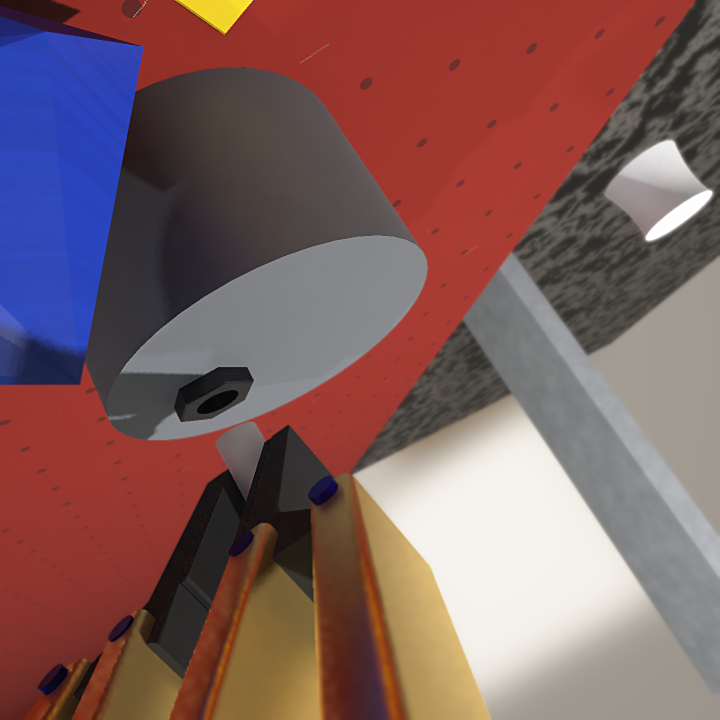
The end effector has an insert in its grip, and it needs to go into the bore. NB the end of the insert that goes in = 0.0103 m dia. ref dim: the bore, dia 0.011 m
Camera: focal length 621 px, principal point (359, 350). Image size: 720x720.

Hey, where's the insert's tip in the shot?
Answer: (235, 434)

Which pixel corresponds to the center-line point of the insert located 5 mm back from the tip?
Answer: (245, 452)

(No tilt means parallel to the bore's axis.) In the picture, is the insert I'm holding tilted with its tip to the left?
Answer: Yes

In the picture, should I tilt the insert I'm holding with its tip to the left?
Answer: No

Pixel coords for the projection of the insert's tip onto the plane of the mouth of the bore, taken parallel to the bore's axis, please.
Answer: (217, 396)

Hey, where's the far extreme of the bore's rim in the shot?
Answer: (221, 408)

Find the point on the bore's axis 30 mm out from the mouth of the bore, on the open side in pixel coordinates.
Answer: (272, 512)

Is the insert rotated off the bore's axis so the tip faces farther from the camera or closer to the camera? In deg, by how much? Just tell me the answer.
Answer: 1.1° farther

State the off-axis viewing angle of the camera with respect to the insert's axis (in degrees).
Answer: 72.4

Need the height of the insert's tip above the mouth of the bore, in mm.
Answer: 10.5

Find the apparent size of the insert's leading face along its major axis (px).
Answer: 45

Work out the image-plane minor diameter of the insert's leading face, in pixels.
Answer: 13

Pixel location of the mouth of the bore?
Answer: (218, 402)

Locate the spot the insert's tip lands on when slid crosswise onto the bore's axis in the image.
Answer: (236, 439)

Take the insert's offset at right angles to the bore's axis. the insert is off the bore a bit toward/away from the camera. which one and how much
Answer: toward, 4.0 mm
